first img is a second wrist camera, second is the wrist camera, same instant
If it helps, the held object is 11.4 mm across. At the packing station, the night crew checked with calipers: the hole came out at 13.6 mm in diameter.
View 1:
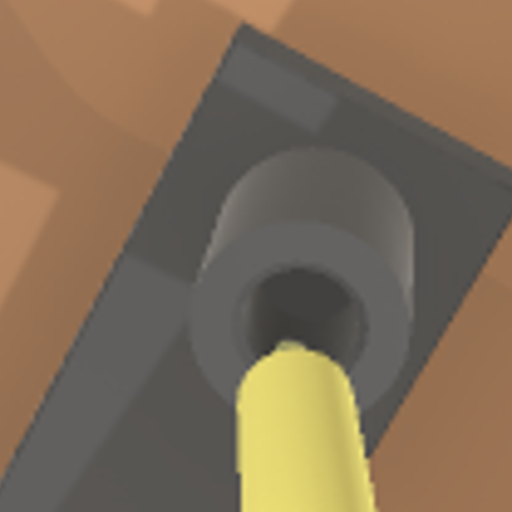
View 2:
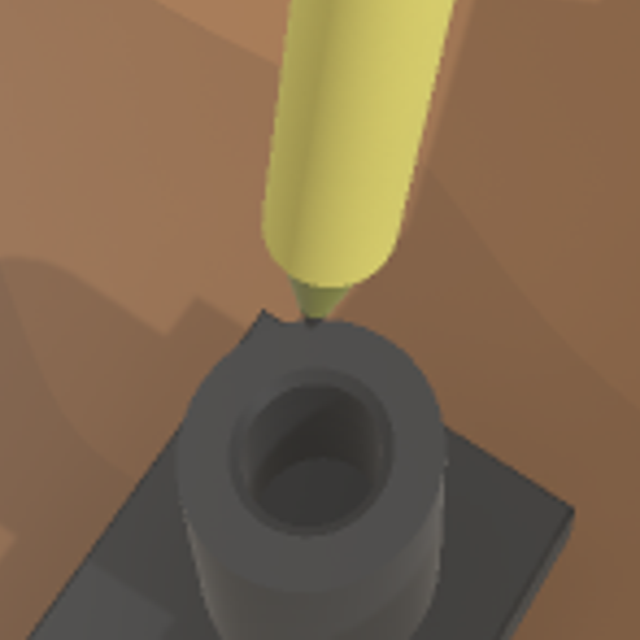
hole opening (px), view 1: (299, 326)
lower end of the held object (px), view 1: (288, 340)
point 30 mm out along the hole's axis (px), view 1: (282, 419)
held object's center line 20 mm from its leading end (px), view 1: (295, 400)
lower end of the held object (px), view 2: (312, 323)
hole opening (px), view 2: (311, 450)
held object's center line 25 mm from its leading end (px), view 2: (334, 201)
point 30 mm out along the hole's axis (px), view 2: (301, 333)
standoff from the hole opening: 19.4 mm
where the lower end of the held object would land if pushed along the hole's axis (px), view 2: (317, 398)
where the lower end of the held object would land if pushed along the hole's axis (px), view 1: (299, 286)

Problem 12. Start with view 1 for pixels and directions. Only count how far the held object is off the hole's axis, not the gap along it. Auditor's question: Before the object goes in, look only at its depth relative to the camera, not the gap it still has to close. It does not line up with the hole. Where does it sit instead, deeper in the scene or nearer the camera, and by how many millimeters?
Nearer the camera, 4.9 mm

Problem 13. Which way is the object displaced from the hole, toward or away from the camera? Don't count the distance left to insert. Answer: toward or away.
toward

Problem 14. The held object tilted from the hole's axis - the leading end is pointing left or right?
left

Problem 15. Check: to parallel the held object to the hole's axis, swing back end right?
no

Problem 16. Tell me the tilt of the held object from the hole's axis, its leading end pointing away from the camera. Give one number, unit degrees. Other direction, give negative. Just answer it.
3

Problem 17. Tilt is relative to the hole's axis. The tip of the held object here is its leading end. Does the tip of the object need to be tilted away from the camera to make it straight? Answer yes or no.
no

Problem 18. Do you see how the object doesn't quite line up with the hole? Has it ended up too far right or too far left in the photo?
It's ended up too far left.

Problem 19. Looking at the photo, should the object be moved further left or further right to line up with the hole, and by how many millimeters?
Further right, 1.0 mm

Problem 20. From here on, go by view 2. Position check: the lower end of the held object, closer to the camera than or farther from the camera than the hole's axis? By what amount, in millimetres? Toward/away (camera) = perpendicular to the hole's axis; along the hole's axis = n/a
4.9 mm farther

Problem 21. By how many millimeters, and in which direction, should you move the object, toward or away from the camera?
4.9 mm toward the camera
